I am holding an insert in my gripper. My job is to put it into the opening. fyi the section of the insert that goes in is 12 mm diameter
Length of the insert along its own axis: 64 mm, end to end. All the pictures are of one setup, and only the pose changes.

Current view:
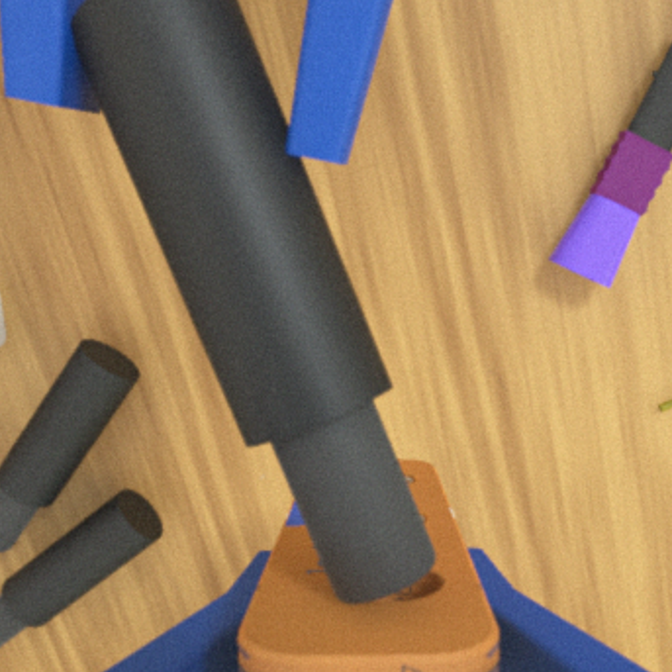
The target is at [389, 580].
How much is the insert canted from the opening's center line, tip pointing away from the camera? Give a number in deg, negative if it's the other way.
-1
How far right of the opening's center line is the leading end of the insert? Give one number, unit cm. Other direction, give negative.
-0.03
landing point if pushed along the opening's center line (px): [387, 597]

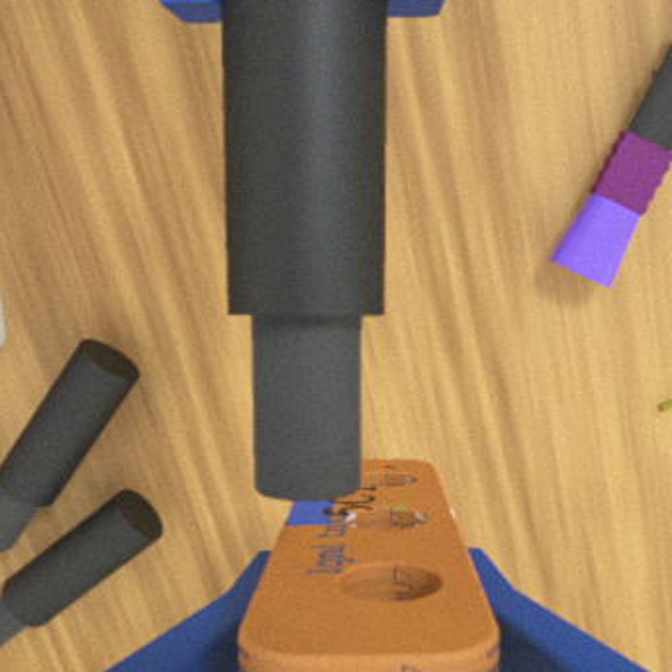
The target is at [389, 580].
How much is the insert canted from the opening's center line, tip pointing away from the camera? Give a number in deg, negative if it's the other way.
0
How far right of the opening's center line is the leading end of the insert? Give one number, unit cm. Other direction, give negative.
-0.92
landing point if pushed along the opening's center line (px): [310, 587]
